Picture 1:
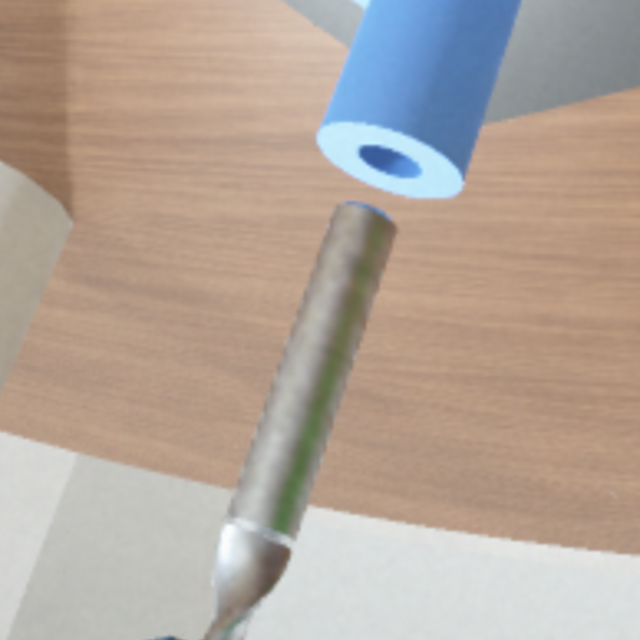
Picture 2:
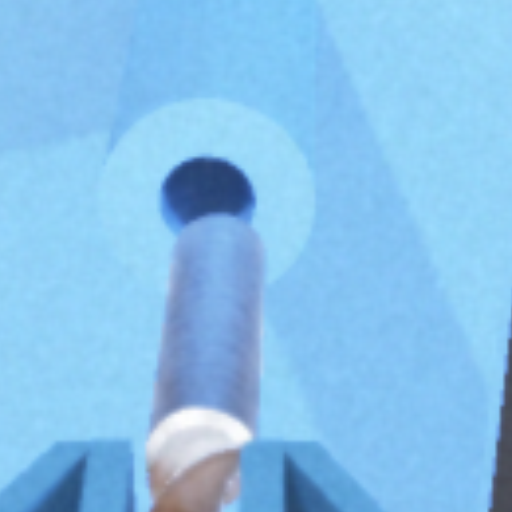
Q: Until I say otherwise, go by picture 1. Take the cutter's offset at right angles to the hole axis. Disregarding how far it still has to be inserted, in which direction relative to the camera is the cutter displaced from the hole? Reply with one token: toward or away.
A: toward
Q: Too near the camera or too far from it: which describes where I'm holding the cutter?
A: Too near the camera.
